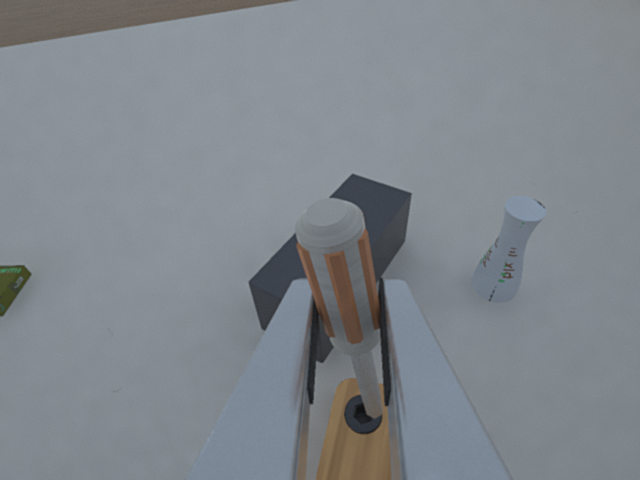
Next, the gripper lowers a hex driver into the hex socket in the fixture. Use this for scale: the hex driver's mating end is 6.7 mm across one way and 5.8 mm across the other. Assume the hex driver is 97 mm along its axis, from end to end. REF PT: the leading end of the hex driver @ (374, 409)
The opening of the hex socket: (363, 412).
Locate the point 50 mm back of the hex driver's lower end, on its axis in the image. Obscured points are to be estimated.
(356, 336)
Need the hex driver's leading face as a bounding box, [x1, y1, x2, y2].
[367, 402, 381, 417]
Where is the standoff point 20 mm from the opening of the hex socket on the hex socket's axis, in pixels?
(364, 391)
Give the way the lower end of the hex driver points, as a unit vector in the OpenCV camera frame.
[0.18, 0.72, 0.66]
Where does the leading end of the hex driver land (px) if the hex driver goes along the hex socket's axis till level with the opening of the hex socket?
(372, 427)
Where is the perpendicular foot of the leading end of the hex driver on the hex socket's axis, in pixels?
(364, 394)
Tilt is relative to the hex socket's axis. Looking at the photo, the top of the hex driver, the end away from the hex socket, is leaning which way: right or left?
left
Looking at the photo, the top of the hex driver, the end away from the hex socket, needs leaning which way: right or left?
right
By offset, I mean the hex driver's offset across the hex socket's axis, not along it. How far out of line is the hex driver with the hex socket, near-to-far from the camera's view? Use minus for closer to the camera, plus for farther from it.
-5 mm
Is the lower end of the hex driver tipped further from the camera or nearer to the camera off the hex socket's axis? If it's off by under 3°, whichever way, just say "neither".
neither
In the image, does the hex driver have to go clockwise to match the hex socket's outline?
Yes.
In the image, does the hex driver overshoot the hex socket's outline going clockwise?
No.
